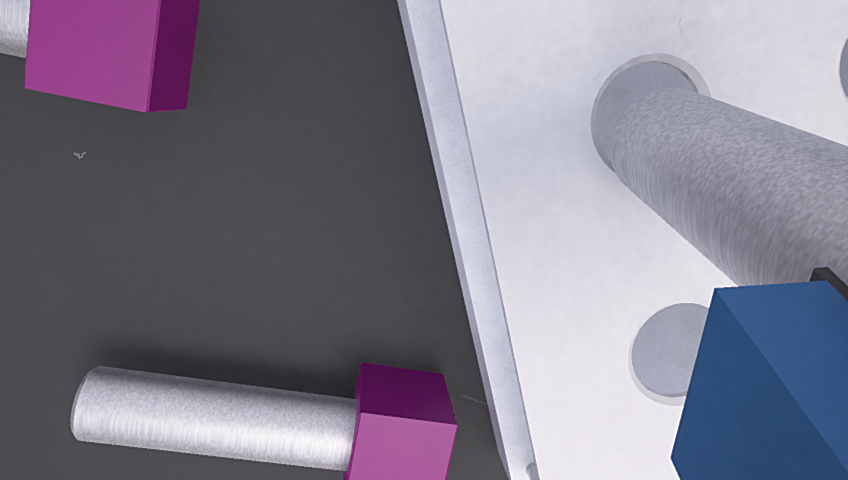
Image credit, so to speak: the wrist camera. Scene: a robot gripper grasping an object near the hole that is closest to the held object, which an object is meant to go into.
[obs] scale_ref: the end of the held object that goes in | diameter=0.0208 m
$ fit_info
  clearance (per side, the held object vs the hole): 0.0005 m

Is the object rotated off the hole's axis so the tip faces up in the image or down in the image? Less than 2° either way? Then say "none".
up

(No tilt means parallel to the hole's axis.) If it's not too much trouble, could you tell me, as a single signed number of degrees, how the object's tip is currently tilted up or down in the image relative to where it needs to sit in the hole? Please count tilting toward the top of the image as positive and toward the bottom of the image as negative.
+10°

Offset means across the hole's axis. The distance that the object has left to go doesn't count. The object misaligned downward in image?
Yes

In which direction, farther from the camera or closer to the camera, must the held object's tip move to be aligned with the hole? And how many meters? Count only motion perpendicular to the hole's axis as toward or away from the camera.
closer, 0.001 m

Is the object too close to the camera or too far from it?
Too far

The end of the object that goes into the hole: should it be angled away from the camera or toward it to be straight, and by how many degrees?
Toward the camera, 2°

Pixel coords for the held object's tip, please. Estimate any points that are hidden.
[663, 143]

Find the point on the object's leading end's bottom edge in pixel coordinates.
[650, 188]

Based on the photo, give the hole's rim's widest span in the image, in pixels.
117 px

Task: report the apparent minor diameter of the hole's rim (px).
105 px

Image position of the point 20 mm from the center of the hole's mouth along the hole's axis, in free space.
[708, 123]

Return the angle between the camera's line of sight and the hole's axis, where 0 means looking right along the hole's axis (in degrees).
25°

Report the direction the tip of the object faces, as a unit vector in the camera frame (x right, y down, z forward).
[-0.03, -0.38, 0.92]

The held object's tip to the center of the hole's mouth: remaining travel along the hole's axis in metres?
0.004 m

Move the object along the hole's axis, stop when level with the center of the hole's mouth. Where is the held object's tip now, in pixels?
[654, 141]

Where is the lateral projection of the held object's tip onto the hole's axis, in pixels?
[660, 119]
